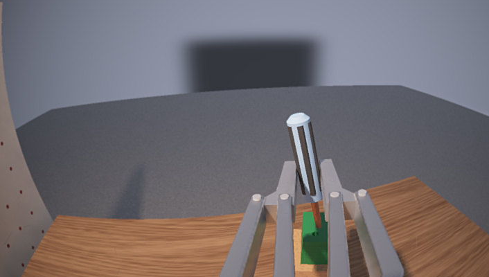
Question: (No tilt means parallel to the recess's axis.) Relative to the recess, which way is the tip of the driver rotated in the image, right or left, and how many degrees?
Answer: Right, 12.8 degrees
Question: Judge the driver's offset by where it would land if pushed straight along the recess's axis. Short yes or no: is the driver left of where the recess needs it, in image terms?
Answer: No
